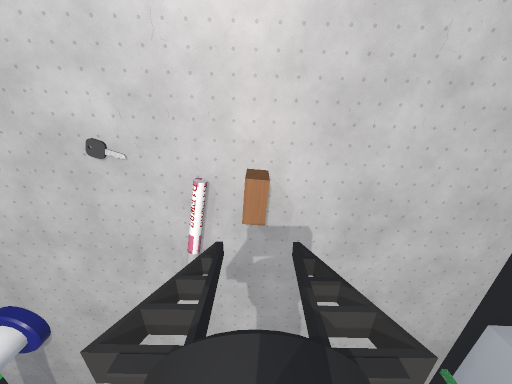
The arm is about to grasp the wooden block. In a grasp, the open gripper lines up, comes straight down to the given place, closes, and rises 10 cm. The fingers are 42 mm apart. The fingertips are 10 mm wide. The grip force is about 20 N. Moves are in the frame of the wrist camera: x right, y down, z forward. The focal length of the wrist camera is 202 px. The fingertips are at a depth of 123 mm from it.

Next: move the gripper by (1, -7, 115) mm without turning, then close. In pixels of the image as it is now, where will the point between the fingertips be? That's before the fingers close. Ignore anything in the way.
(258, 215)

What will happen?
It's held firmly, and lifts cleanly.

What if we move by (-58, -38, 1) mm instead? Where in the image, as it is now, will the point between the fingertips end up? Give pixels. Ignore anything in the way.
(163, 185)

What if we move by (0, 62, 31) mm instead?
(257, 318)

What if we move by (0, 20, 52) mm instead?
(257, 254)

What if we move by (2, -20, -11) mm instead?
(261, 217)
